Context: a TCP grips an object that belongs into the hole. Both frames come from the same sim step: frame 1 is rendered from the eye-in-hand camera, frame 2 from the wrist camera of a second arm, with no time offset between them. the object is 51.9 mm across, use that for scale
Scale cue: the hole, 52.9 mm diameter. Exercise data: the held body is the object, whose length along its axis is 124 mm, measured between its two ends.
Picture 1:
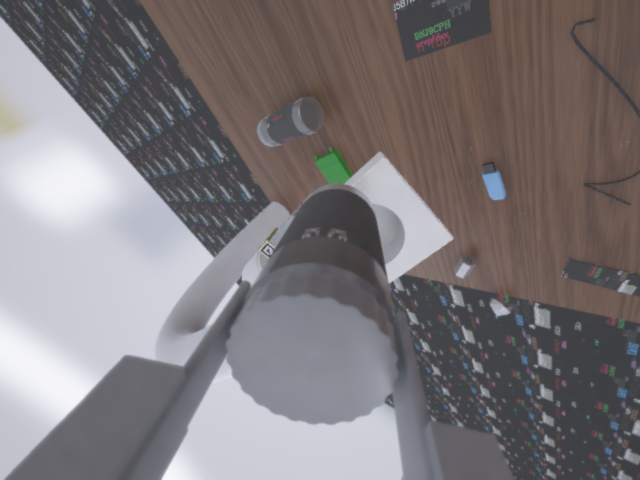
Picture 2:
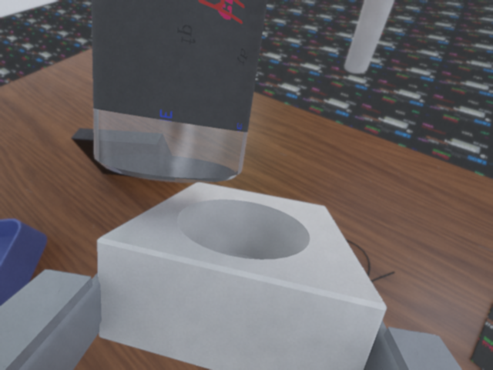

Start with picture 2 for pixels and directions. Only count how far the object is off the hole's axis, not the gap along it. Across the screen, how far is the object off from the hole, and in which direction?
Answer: 29.8 mm to the left
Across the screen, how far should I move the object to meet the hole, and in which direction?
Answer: 29.8 mm to the right
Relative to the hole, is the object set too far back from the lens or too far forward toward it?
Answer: Too far back from the lens, 4.9 mm.
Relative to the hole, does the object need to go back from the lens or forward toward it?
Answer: Forward toward the lens, 4.9 mm.
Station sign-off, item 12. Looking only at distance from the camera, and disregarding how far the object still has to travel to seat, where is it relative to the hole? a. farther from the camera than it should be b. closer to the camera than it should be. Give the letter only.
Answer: a
